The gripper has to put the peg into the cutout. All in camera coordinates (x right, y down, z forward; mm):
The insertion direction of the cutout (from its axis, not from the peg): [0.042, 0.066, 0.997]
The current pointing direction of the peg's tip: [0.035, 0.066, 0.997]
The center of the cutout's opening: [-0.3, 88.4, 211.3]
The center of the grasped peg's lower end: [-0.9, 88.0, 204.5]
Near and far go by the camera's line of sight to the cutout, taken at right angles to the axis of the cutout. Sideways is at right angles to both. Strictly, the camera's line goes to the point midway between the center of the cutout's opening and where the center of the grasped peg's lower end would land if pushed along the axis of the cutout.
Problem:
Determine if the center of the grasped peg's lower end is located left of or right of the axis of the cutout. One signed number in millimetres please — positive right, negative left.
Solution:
-0.3

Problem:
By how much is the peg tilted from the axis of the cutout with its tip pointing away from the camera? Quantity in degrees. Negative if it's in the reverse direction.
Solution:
0

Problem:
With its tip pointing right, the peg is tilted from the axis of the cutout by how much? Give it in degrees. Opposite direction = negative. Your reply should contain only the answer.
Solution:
0
